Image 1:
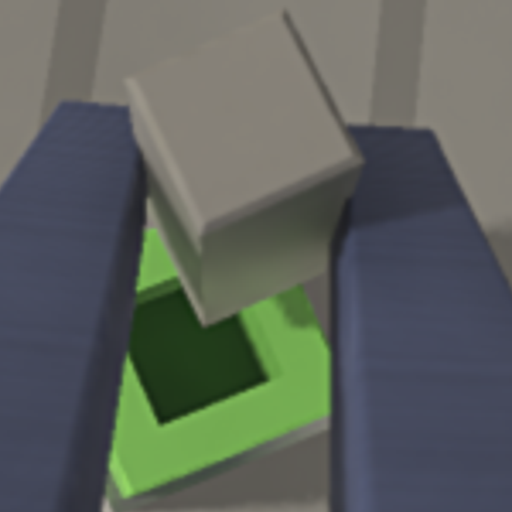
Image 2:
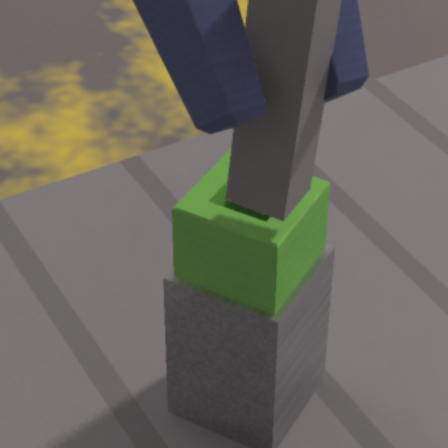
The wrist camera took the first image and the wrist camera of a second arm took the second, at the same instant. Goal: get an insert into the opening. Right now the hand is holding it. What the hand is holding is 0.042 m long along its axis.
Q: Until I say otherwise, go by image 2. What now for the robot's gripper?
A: Swing the insert's back end 4.8° left, pivoting on its bottom. Move the insert 0.0026 m left and 0.0076 m to the far side. Then slide it straight in.
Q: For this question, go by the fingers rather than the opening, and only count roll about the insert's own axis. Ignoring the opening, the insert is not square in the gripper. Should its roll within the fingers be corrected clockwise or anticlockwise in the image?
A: Clockwise
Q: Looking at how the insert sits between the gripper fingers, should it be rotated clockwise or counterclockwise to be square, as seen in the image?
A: Clockwise
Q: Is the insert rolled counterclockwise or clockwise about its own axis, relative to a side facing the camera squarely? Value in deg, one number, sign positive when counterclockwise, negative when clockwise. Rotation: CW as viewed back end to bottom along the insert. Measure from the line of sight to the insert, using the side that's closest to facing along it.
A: -21.1
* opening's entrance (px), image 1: (195, 340)
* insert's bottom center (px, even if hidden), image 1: (235, 243)
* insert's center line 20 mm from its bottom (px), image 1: (238, 195)
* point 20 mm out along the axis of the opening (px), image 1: (215, 315)
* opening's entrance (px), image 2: (252, 193)
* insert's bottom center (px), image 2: (268, 196)
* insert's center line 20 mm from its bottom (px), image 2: (282, 93)
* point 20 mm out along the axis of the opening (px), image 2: (255, 97)
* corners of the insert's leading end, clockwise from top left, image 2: (255, 173), (305, 192), (281, 221), (229, 200)
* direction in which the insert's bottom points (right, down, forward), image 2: [-0.11, 0.81, 0.58]
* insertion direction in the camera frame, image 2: [-0.03, 0.79, 0.61]
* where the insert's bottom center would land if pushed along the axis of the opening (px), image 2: (267, 221)
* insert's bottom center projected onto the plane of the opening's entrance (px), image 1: (228, 253)
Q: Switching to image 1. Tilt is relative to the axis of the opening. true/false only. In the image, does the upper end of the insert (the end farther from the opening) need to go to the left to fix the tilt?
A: false
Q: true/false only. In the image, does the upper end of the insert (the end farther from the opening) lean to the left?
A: true
